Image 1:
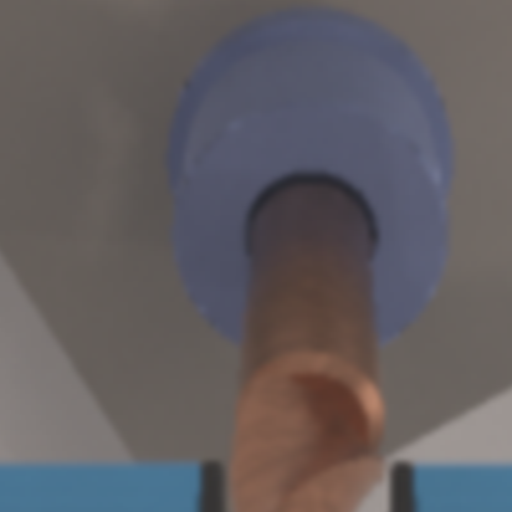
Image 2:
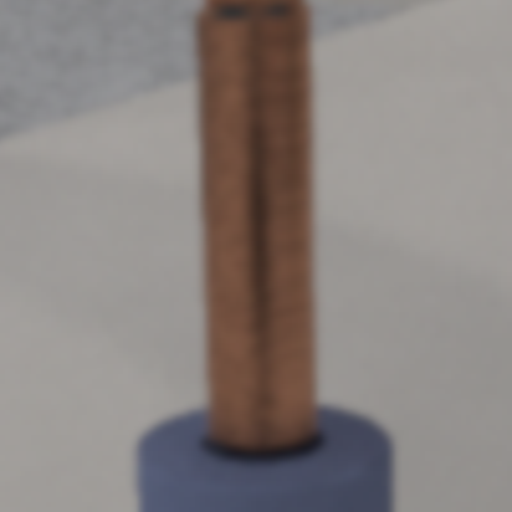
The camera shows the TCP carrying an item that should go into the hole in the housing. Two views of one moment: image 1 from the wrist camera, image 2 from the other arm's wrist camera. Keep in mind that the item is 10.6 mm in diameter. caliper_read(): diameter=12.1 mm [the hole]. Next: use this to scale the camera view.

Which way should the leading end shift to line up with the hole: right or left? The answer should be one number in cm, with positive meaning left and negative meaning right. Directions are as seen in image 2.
0.0
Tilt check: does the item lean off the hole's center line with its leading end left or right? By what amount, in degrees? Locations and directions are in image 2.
0°
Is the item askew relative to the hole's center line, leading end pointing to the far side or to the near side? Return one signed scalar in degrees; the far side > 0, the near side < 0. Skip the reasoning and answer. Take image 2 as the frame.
-1
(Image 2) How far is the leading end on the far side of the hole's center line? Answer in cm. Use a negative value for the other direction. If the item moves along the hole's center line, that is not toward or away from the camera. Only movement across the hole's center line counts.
0.0
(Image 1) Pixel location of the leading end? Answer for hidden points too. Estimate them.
[310, 236]
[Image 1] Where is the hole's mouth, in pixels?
[310, 235]
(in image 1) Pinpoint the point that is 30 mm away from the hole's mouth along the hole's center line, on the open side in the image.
[311, 359]
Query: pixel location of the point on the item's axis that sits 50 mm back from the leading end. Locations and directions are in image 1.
[309, 478]
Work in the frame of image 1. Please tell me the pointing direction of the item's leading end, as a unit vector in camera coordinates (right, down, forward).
[0.00, -0.19, 0.98]
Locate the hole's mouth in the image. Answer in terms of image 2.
[262, 441]
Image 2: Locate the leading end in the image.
[262, 439]
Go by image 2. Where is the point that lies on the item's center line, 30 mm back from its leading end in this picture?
[256, 131]
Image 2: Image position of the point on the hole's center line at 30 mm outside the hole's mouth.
[255, 134]
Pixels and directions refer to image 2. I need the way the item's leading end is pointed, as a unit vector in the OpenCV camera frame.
[0.07, 0.93, 0.36]
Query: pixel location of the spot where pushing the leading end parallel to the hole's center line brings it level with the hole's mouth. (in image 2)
[262, 441]
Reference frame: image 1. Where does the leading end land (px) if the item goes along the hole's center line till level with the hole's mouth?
[310, 235]
